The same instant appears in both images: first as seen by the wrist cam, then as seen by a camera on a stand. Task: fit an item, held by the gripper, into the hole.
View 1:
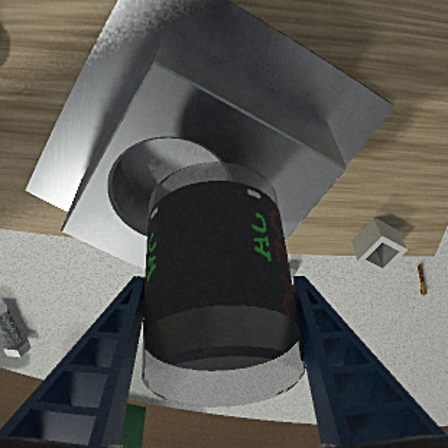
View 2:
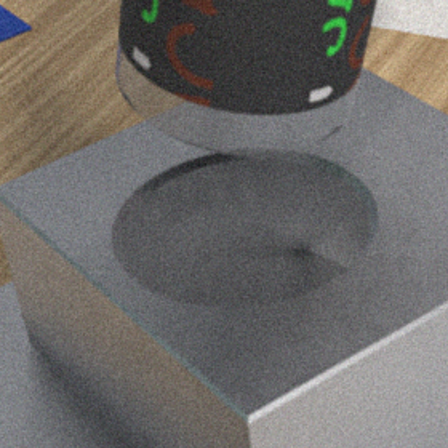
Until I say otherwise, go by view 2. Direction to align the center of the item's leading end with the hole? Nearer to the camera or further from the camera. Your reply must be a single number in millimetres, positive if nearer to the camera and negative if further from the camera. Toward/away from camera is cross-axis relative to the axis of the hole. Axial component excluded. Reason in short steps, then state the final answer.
View 2: leading end at [234, 91], hole at [244, 222]
View 1: leading end at [213, 203], hole at [170, 193]
Let g be the gap along the axis, d the offset away from view 2's camera, and s the offset to the right in view 2
s ≈ 1.0 mm
In view 2 it looks 25.7 mm out along the axis: 0.81 g + 0.58 d = 25.7
In view 1 it looks 1.9 mm out along the axis: 0.58 g - 0.48 d + 0.66 s = 1.9
Solving: g = 18.0 mm, d = 19.2 mm
Answer: 19.2
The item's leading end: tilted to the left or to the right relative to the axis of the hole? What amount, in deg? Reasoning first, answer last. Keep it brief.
Leading end at [234, 91]
10 mm back along its center line: [241, 46]
If it were straight, that would be at [229, 45]
The difference has a component of 11.7 px to the right
At about 5.22 px/mm, that's 11.7 / 5.22 = 2.2 mm
Its back end leans asin(2.2 / 10) = 13° that way, so its leading end points to the left
Answer: Left, 13°
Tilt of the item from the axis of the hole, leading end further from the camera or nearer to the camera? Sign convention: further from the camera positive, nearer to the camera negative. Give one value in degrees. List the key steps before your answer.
Leading end at [234, 91]
10 mm back along its center line: [241, 46]
If it were straight, that would be at [229, 45]
The difference has a component of 1.5 px nearer to the camera
At about 2.54 px/mm, that's 1.5 / 2.54 = 0.6 mm
Its back end leans asin(0.6 / 10) = 3° that way, so its leading end points further from the camera
Answer: 3
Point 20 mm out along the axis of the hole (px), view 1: [166, 223]
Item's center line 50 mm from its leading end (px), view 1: [220, 326]
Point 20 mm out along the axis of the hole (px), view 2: [233, 134]
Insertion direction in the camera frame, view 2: [0.08, 0.74, 0.67]
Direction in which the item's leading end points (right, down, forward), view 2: [-0.15, 0.71, 0.69]
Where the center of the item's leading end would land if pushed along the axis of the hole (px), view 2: [243, 167]
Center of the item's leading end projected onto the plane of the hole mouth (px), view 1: [213, 177]
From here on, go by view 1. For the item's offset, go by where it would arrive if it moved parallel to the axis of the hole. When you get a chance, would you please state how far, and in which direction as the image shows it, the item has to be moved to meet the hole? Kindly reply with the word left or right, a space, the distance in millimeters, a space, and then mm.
left 16.8 mm
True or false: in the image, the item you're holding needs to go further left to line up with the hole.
True
